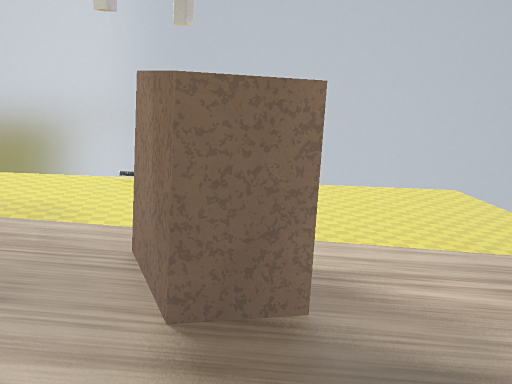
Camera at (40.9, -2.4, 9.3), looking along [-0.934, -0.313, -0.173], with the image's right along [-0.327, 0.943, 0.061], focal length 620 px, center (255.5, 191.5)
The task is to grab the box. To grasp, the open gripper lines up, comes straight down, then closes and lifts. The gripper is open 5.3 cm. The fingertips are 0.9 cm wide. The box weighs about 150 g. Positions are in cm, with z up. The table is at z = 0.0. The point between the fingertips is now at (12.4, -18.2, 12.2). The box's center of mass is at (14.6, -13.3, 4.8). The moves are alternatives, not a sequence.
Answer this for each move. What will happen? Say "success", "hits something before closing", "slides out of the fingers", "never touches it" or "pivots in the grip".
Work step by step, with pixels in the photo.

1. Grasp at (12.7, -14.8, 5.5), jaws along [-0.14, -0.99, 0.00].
Open fingertips: (158, 153) and (248, 164)
Their height above the table: 5.5 cm
Way in: a finger hits the box at (261, 78).
Answer: hits something before closing

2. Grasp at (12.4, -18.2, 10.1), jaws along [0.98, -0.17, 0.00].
Open fingertips: (109, 57) and (176, 63)
Their height above the table: 10.1 cm
Way in: clear.
Between the pads: nothing. They close 0.5 cm short of it.
Answer: never touches it
